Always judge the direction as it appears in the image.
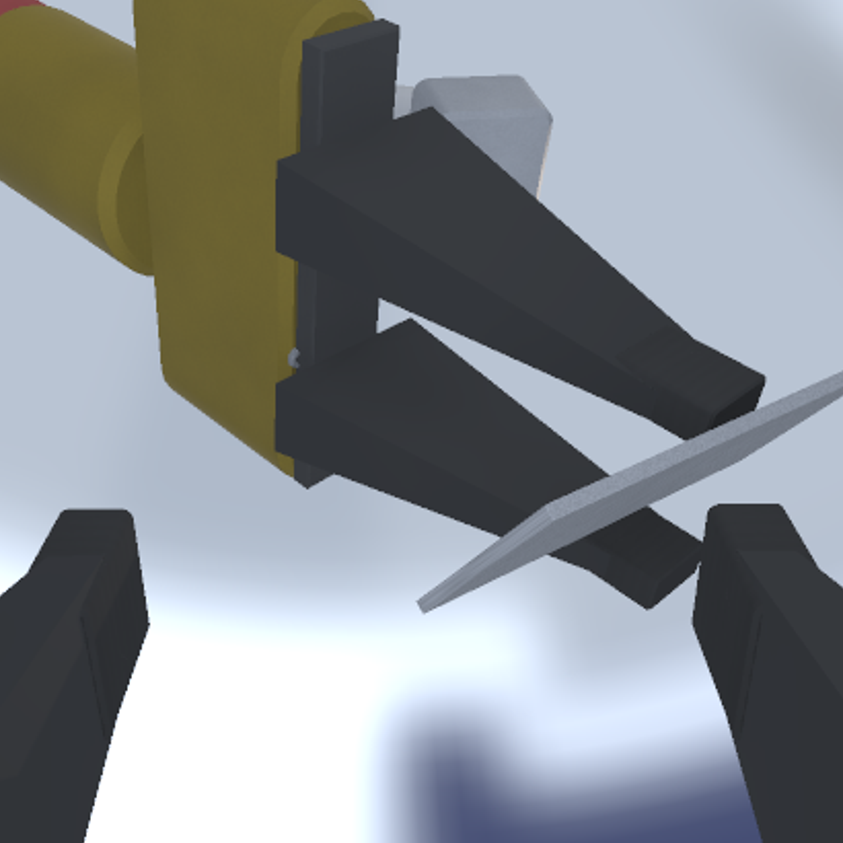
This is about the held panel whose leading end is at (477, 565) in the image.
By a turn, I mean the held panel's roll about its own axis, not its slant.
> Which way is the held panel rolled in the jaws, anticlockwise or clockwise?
clockwise

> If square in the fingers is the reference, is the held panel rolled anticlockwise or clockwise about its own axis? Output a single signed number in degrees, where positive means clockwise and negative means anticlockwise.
+30
